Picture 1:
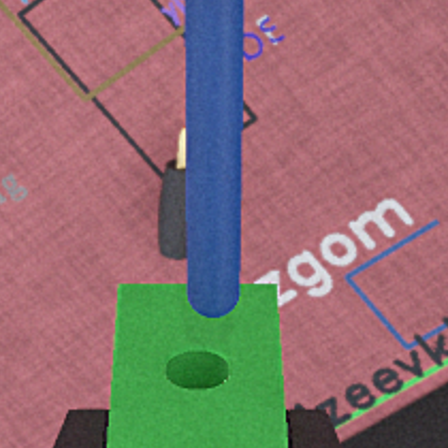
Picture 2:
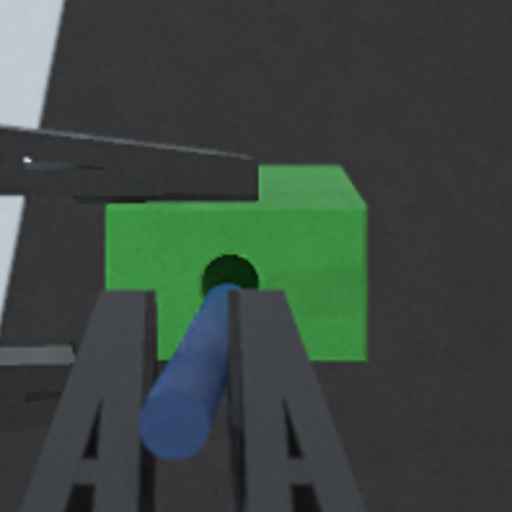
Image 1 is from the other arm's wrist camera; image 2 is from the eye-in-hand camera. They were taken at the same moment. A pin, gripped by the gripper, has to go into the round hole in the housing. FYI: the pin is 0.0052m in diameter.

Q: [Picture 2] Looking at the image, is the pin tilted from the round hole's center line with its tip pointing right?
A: Yes

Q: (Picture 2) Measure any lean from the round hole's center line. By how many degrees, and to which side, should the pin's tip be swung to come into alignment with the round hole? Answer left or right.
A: 2 degrees, left

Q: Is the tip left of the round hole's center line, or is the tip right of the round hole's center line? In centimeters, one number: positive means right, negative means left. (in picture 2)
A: 0.00

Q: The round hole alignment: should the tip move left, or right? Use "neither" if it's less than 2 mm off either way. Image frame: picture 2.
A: neither

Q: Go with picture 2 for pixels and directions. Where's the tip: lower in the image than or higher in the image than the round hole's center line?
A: Lower
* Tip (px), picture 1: (213, 311)
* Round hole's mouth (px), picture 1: (197, 367)
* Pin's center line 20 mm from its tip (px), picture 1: (214, 140)
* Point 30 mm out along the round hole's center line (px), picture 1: (197, 105)
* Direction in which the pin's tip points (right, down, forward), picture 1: [0.00, 0.84, 0.54]
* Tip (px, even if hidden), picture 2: (229, 305)
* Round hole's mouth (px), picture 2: (230, 283)
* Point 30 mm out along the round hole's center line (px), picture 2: (225, 319)
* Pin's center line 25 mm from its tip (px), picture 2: (214, 337)
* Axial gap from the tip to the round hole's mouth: 0.68 cm
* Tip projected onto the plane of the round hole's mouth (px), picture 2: (229, 297)
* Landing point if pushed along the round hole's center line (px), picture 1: (213, 367)
